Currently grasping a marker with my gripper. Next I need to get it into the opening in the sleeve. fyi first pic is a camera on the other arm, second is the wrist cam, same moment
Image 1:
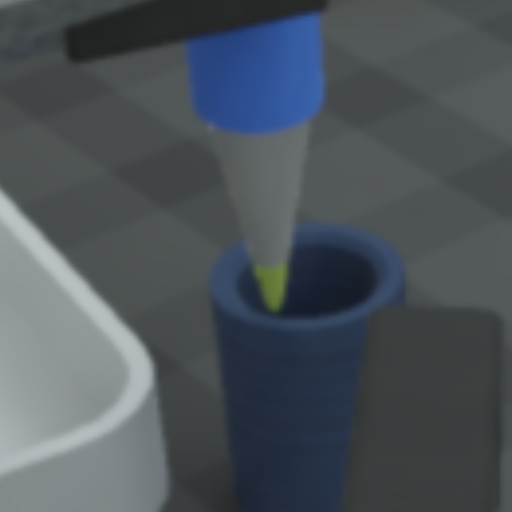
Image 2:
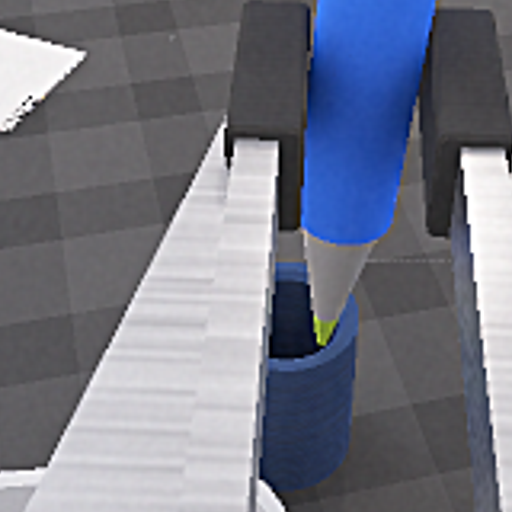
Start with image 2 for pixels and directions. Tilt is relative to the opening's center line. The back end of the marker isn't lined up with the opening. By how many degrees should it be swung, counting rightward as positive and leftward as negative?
-4°
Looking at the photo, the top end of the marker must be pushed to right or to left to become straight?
left
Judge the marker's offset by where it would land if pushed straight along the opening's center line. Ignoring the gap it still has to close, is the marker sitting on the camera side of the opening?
Yes
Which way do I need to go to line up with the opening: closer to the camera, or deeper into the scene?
Deeper into the scene.
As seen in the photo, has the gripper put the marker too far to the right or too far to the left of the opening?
It has put it too far to the right.
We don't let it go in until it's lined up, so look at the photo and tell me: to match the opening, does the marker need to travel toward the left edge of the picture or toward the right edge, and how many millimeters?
Toward the left edge, 5.4 mm
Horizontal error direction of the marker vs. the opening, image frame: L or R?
R
